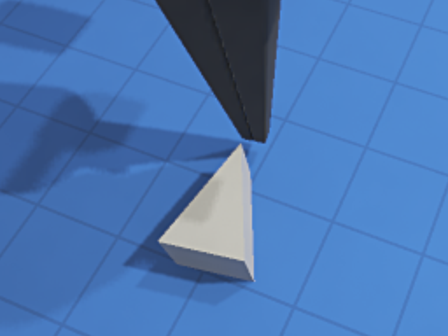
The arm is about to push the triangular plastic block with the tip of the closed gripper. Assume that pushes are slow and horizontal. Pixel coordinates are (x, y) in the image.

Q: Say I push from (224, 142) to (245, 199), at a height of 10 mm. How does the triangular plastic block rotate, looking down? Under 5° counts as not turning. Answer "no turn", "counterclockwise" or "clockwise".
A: clockwise

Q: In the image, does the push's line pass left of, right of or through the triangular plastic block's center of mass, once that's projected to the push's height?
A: Right of it

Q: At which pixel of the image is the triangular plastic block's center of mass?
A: (221, 226)

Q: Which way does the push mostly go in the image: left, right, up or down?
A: down
